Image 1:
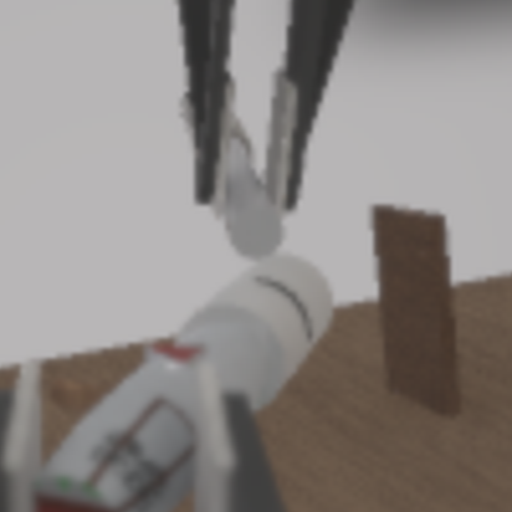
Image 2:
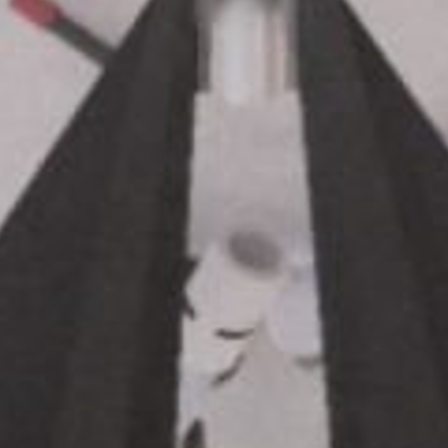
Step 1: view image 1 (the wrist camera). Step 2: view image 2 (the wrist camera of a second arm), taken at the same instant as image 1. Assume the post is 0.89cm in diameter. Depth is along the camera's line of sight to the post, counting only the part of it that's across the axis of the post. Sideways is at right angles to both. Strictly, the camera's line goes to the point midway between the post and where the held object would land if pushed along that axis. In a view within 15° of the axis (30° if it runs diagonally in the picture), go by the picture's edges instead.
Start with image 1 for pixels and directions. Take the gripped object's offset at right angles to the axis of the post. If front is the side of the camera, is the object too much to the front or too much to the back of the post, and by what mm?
Too much to the back, 1 mm.

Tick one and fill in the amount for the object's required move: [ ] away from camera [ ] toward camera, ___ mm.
Toward camera, 1 mm

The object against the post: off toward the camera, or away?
away

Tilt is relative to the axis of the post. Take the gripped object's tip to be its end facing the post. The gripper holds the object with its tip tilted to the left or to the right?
The tip is tilted to the right.

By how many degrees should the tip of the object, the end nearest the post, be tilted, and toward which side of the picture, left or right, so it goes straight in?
21° to the left

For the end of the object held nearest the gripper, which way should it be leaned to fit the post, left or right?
right
